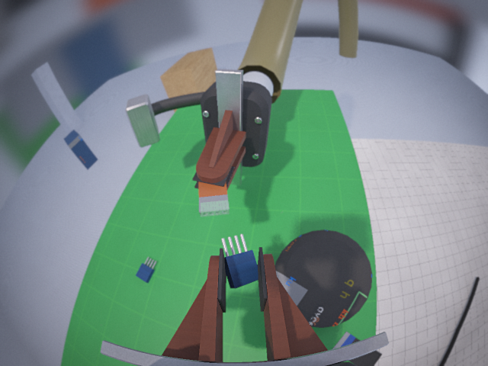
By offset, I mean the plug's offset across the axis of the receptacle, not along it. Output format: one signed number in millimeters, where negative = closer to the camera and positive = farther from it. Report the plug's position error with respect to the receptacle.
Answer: -5.6

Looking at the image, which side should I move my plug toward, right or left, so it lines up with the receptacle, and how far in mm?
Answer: Left, 7.7 mm

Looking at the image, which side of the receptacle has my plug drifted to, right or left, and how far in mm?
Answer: Right, 7.7 mm

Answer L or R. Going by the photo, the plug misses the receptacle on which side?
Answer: R

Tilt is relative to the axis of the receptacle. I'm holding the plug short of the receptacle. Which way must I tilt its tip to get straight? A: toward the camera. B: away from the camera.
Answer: B

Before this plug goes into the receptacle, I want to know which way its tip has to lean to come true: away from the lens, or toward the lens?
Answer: Away from the lens

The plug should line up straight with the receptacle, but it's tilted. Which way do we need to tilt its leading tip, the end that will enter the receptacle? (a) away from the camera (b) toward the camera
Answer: a

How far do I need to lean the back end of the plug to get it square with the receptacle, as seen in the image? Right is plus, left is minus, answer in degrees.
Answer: -9°

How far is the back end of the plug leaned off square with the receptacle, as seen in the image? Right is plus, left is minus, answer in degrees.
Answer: 9°

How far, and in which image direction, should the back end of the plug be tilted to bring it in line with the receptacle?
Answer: 9° to the left
